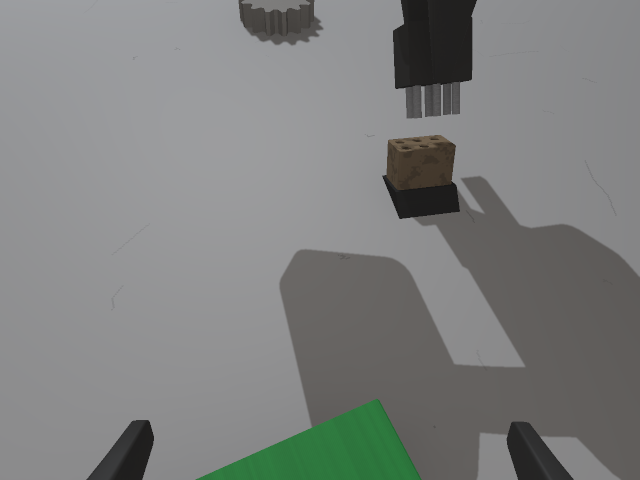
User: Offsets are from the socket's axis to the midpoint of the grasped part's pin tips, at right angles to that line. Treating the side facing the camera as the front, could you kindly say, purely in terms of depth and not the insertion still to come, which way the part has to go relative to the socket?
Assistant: Toward the back
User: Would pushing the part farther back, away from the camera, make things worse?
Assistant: No
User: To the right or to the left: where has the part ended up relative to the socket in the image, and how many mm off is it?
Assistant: To the right, 3.9 mm
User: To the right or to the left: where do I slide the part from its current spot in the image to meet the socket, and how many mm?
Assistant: To the left, 3.9 mm
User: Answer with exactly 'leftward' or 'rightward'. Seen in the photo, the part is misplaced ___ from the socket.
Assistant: rightward
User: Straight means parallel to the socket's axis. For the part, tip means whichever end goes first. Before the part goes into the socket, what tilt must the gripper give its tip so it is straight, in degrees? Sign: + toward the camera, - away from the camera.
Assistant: -13°
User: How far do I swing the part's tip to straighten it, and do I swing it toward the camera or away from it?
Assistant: 13°, away from the camera
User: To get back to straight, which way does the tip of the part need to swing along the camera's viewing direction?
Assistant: Away from the camera
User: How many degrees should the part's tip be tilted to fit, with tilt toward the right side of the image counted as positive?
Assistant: -6°
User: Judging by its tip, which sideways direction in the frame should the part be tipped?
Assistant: Left
